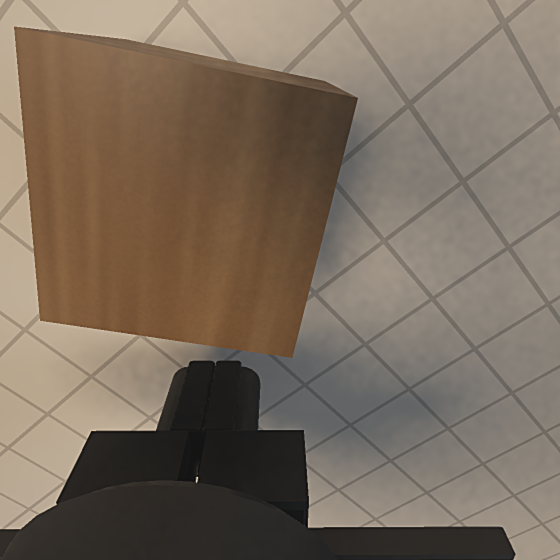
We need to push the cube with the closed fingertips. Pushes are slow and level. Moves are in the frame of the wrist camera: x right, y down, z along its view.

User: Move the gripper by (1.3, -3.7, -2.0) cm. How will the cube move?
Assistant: It slides, and turns counterclockwise by about 10° (seen from above).

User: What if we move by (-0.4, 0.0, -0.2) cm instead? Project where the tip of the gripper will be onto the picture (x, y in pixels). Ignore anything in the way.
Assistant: (203, 383)

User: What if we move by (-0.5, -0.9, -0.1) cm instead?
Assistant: (201, 352)
